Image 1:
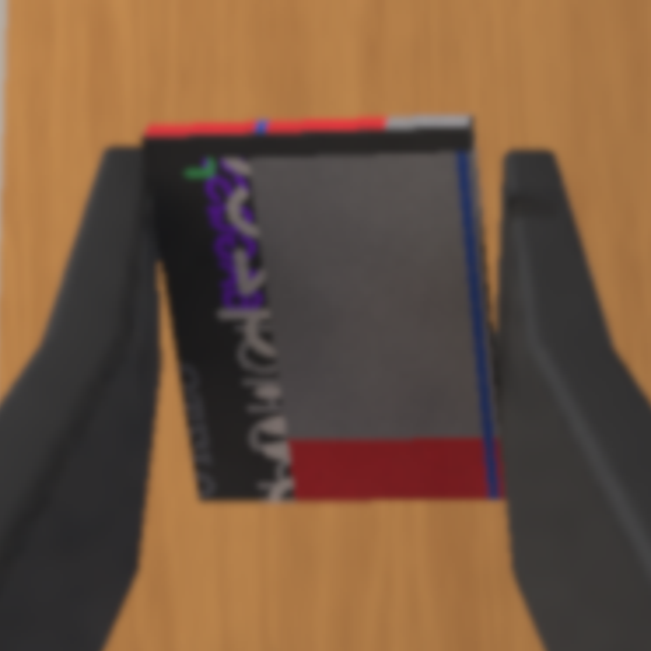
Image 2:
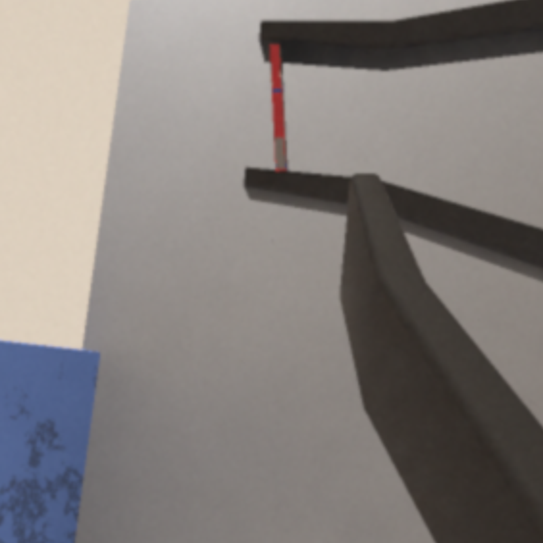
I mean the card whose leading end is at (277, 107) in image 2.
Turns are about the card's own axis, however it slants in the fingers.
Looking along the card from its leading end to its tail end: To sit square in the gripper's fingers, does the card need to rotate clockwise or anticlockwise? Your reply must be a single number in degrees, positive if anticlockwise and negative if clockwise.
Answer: -9
